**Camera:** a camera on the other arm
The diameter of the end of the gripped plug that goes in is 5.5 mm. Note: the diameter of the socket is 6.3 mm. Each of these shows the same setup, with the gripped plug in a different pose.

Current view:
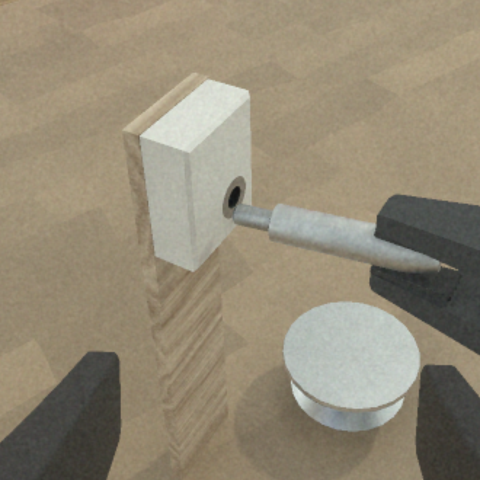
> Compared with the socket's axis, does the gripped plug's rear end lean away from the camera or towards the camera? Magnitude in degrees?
Away, 3.1°
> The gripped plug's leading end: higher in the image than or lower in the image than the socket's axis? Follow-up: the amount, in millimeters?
Lower, 4 mm
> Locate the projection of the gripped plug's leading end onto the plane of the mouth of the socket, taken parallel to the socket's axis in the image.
[226, 210]

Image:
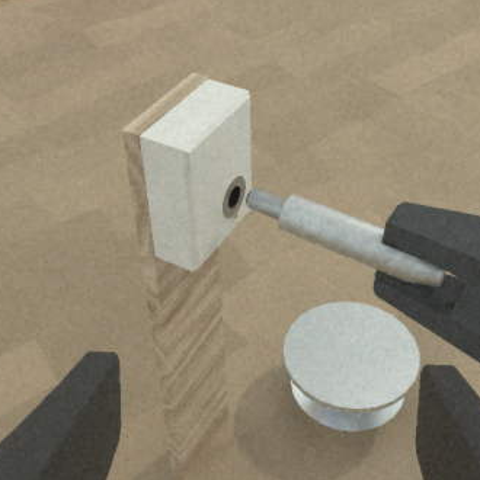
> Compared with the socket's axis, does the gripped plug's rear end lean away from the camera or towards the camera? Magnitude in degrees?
Away, 2.2°
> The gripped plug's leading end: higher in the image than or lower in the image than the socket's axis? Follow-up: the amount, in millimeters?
Higher, 1 mm
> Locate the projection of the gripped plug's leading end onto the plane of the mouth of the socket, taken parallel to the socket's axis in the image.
[237, 193]

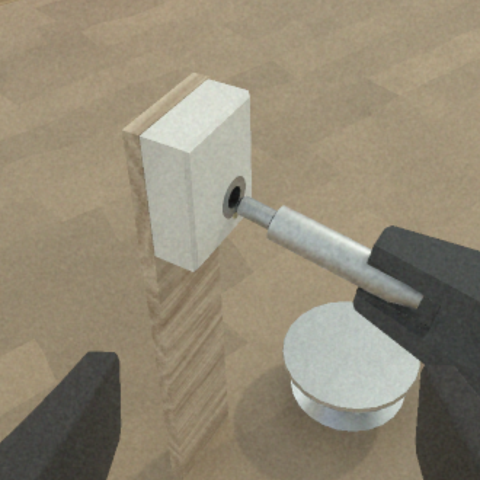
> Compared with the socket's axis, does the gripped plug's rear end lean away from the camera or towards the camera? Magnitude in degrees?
Away, 6.8°
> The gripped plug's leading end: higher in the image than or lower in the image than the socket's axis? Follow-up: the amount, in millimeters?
Lower, 1 mm
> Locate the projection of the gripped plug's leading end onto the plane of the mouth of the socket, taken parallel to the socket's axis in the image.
[238, 203]

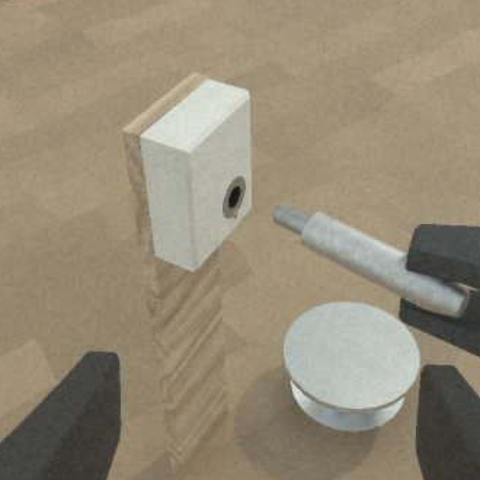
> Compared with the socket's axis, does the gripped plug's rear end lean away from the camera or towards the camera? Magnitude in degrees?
Towards, 5.9°
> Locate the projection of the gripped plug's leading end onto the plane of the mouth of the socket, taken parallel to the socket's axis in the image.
[239, 198]

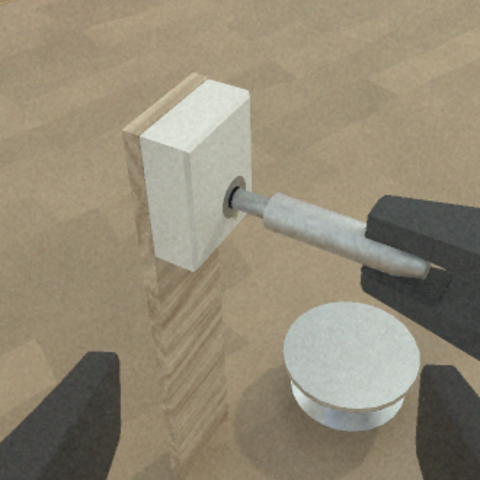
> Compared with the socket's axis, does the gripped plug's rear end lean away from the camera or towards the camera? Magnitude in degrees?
0.0°
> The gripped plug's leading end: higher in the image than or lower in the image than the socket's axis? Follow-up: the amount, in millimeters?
0 mm
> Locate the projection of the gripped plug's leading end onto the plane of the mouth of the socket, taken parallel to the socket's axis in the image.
[234, 197]
